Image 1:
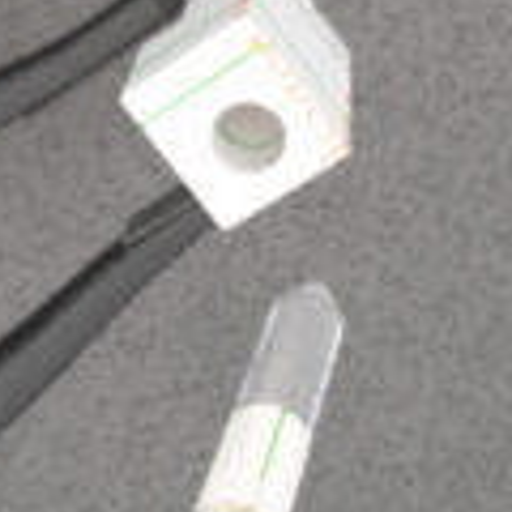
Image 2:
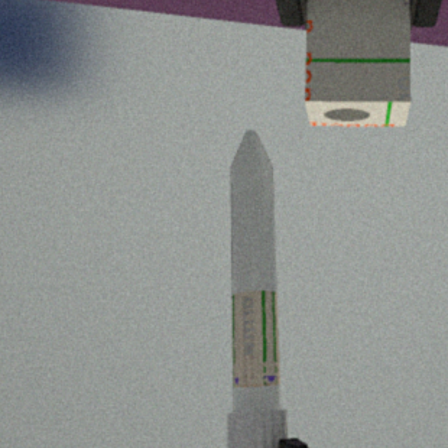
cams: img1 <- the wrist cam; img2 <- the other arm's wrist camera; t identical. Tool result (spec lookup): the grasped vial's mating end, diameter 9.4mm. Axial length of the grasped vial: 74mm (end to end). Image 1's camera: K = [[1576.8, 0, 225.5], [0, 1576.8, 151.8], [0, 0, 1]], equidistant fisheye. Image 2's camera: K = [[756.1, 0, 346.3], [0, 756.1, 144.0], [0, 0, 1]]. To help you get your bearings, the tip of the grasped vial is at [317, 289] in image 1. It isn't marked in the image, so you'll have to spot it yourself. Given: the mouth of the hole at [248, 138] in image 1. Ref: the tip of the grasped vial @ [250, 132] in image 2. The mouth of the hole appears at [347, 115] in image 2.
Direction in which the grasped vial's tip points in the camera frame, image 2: [-0.06, -0.94, 0.34]
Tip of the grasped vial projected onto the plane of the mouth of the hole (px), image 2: [251, 109]
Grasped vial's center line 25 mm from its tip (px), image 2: [253, 241]
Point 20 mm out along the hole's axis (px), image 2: [346, 200]
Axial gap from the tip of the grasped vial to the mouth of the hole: 5.2 mm

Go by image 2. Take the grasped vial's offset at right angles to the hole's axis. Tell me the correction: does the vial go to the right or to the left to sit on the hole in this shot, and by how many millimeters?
To the right, 21.7 millimeters
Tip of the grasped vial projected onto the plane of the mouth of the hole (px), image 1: [318, 271]
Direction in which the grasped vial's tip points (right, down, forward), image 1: [0.21, -0.40, 0.89]
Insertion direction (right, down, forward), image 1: [0.08, -0.41, 0.91]

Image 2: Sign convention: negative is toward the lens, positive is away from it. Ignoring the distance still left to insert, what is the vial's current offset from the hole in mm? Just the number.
-2.0
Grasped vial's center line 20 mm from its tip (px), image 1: [291, 367]
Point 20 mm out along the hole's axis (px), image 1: [237, 204]

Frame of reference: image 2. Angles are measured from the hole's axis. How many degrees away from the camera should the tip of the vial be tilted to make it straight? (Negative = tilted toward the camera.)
-6°
